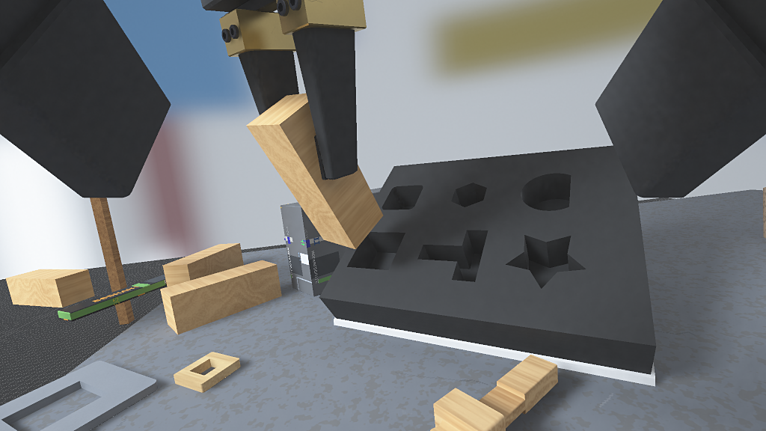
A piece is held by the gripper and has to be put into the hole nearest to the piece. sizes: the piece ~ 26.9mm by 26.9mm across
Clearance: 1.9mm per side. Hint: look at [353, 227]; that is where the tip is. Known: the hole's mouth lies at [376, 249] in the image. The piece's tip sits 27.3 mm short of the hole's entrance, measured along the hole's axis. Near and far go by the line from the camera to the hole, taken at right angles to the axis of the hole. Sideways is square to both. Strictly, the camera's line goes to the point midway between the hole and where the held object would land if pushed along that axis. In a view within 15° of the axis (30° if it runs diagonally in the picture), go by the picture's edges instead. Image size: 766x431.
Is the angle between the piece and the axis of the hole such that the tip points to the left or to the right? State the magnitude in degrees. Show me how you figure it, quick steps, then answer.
Tip at [353, 227]
50 mm back along its center line: [311, 157]
If it were straight, that would be at [311, 157]
The difference has a component of 0.2 px to the right
At about 2.02 px/mm, that's 0.2 / 2.02 = 0.1 mm
Its rear end leans asin(0.1 / 50) = 0° that way
Answer: 0°
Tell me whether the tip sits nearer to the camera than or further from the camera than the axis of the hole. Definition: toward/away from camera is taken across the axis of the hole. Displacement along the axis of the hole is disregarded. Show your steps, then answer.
Tip at [353, 227], hole at [376, 249]
Gap along the axis ≈ 27.3 mm
Pushed straight in, it lands at [371, 258]
Its miss has a component of 4.8 px nearer to the camera
Scale that way ≈ 1.04 px/mm
Offset = 4.8 / 1.04 = 4.6 mm
Answer: nearer
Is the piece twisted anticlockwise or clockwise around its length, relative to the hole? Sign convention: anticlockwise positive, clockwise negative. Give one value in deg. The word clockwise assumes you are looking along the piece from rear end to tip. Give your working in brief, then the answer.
Across its tip, its midline runs from [339, 244] to [366, 212]
Matched to the hole, that would run from [343, 245] to [362, 211]
So it's rolled about 13° clockwise
Answer: -13
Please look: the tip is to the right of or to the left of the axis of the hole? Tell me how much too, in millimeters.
5.5 mm left
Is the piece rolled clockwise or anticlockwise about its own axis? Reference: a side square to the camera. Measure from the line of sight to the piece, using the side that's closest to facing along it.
anticlockwise
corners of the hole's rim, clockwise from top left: [365, 231], [405, 232], [388, 270], [346, 266]
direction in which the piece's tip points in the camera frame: [0.36, 0.72, 0.59]
